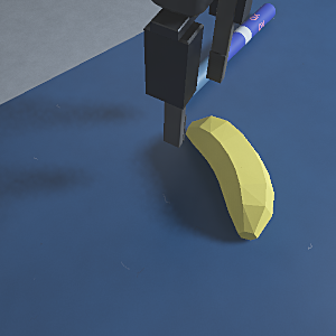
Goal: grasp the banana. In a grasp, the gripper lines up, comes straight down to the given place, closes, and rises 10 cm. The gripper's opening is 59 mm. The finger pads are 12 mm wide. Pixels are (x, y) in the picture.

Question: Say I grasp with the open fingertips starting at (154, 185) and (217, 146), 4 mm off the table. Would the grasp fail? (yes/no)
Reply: yes
